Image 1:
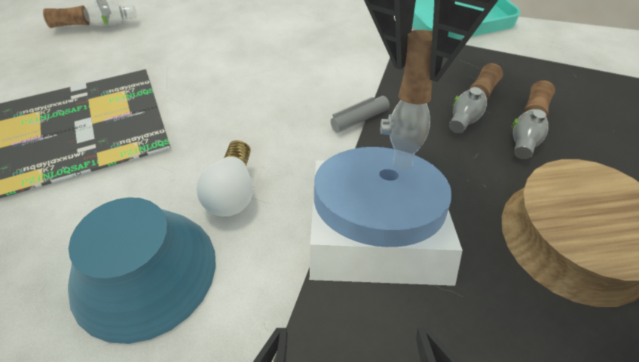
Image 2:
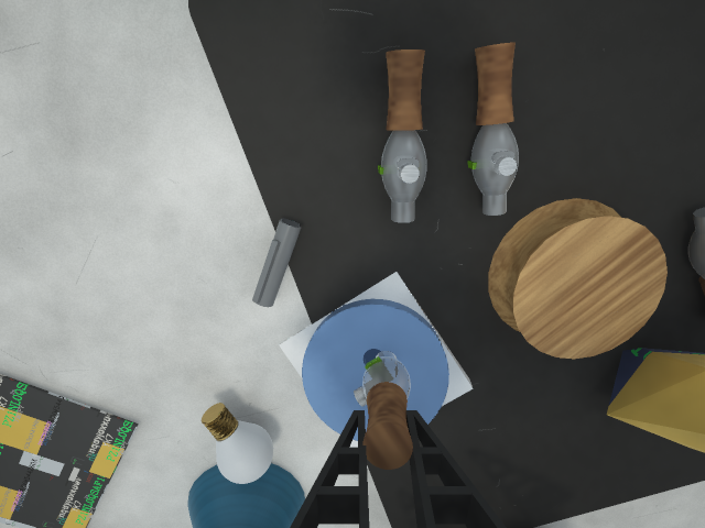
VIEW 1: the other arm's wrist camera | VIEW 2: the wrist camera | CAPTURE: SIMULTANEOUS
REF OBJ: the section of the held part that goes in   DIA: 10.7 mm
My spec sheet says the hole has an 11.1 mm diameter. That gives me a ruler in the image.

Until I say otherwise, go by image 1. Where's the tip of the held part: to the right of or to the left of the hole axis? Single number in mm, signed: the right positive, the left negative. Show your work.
Leading end at [402, 165], hole at [389, 174]
Gap along the axis ≈ 7.7 mm
Pushed straight in, it lands at [400, 176]
Its miss has a component of 11.6 px to the right
Scale that way ≈ 1.81 px/mm
Offset = 11.6 / 1.81 = 6.4 mm
So: 6.4
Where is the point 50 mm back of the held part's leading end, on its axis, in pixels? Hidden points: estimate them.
[417, 78]
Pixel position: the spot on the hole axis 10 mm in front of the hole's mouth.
[391, 159]
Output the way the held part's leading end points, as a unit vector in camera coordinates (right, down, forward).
[-0.02, 0.80, 0.60]
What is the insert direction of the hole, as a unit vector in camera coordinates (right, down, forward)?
[-0.02, 0.80, 0.60]
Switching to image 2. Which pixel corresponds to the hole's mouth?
[374, 359]
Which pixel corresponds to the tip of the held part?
[386, 360]
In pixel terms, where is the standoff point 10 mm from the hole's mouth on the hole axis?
[373, 367]
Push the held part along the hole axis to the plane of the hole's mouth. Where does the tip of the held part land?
[386, 355]
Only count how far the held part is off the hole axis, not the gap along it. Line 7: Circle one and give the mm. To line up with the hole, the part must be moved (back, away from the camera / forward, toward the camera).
Back, away from the camera, 2.5 mm
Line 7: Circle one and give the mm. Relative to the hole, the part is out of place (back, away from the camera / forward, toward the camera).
Forward, toward the camera, 2.5 mm
